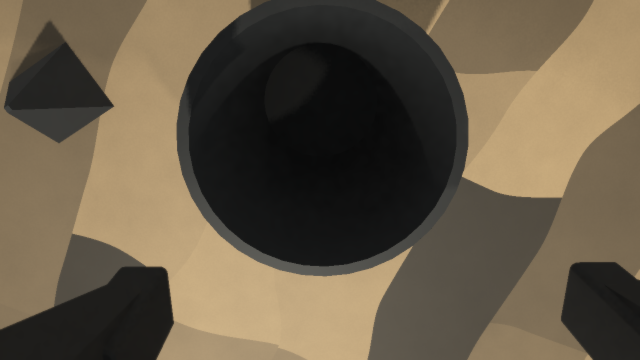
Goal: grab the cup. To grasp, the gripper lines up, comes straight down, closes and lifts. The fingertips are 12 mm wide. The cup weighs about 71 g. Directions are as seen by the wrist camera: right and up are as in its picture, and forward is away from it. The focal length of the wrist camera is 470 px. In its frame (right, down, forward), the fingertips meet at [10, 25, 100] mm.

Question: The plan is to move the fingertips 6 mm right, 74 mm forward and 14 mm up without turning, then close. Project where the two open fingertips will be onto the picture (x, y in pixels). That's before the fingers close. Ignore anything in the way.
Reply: [251, 210] and [477, 208]

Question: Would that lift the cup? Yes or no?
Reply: No

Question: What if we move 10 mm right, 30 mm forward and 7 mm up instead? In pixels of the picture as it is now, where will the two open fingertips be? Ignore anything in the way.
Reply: [243, 244] and [544, 242]
